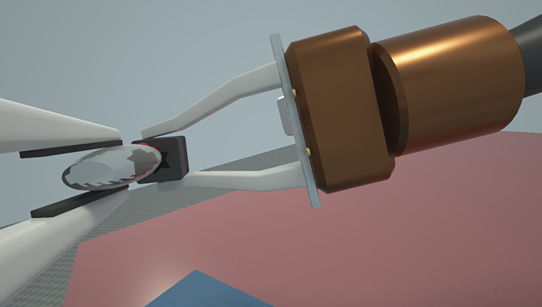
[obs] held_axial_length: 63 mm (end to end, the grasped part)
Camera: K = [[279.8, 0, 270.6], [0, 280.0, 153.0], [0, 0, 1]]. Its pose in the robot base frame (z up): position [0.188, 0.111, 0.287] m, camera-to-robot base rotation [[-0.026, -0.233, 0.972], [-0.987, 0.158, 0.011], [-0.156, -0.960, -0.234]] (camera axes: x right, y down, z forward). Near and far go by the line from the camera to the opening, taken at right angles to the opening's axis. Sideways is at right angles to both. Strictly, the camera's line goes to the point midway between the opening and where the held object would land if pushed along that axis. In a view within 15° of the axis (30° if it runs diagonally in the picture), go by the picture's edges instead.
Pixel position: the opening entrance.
(157, 160)
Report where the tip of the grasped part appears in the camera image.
(150, 154)
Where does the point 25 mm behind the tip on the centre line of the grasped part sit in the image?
(133, 160)
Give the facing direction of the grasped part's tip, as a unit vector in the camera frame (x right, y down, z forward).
[-0.11, -0.11, 0.99]
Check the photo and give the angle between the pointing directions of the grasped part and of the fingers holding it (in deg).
14
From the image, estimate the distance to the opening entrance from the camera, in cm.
17.3 cm
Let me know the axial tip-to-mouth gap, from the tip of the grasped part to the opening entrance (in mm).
9.2
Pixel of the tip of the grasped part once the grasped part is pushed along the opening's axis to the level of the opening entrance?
(155, 152)
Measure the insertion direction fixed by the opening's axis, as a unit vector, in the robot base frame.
[0.99, 0.11, -0.11]
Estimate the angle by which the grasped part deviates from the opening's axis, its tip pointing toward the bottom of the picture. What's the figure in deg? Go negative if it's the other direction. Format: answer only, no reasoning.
0
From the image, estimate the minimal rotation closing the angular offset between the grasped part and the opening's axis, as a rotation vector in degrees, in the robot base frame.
[0, 0, 0]
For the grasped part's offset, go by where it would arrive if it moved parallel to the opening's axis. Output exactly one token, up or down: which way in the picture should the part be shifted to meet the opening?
down
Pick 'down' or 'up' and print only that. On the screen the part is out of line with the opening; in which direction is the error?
up
